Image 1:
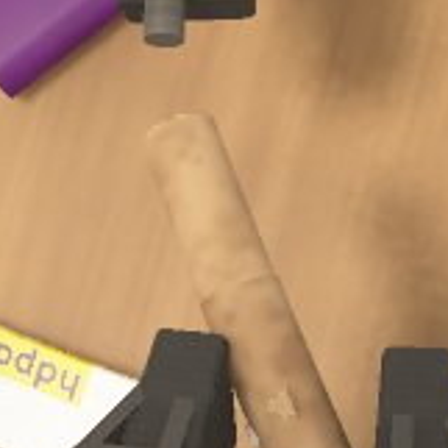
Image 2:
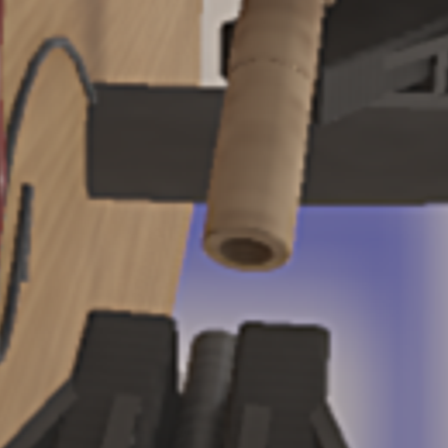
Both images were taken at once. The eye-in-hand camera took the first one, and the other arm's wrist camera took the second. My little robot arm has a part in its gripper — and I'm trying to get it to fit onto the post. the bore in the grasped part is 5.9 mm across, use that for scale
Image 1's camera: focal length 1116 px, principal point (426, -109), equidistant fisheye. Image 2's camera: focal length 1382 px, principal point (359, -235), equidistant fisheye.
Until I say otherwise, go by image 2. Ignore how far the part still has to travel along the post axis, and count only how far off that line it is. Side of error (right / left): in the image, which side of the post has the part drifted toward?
Right

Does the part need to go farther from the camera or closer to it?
Farther from the camera, by 2.5 mm.

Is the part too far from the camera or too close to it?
Too close to the camera, by 2.5 mm.

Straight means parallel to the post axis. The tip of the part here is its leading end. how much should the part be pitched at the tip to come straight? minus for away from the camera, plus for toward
+20.2°
